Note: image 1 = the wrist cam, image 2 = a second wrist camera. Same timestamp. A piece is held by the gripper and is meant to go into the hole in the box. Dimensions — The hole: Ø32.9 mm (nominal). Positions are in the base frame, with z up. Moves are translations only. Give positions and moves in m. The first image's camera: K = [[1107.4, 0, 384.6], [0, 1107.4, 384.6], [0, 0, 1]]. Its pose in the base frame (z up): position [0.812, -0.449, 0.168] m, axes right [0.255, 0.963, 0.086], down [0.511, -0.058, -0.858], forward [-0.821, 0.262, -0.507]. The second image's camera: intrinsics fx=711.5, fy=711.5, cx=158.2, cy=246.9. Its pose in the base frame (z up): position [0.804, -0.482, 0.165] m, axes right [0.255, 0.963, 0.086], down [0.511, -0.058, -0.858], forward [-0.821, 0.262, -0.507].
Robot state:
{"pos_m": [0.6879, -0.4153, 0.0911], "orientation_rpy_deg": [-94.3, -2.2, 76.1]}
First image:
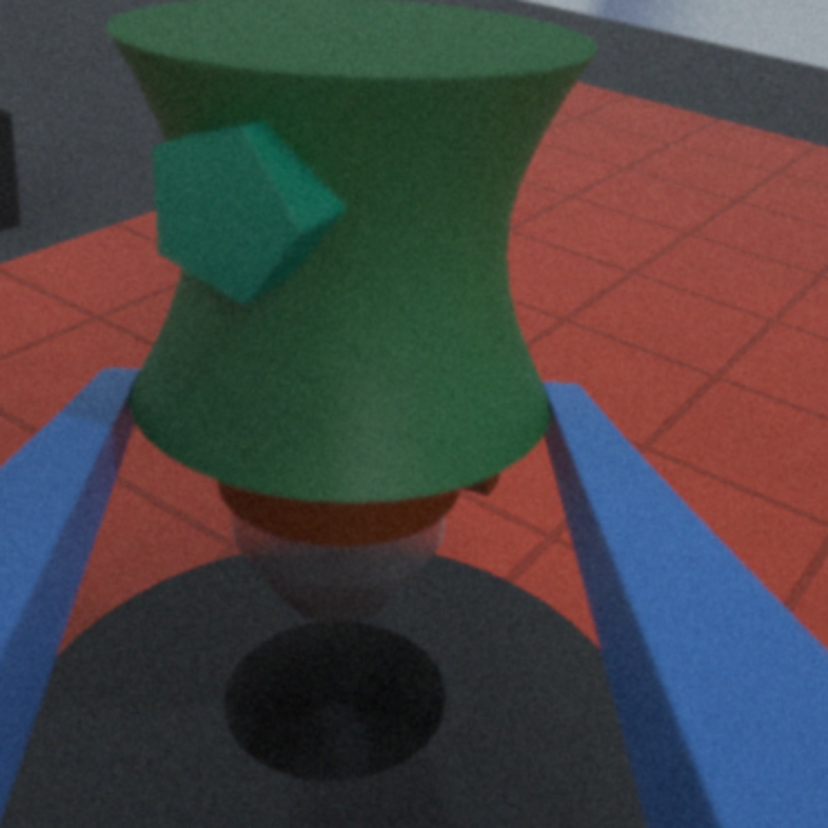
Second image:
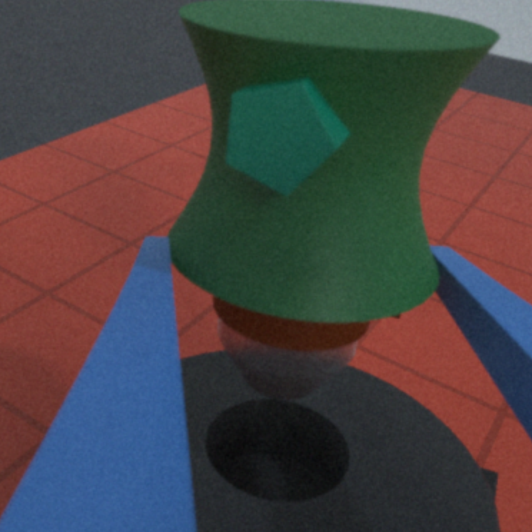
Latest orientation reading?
[-94.3, -2.2, 76.1]
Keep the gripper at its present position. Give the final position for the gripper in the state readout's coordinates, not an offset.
[0.6879, -0.4153, 0.0911]
